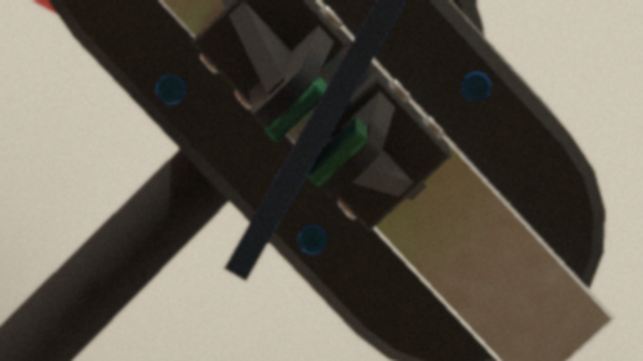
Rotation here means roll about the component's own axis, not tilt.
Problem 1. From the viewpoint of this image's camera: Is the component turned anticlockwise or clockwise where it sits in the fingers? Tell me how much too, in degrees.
17° anticlockwise
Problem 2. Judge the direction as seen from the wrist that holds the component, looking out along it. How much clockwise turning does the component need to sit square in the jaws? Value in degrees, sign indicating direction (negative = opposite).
-17
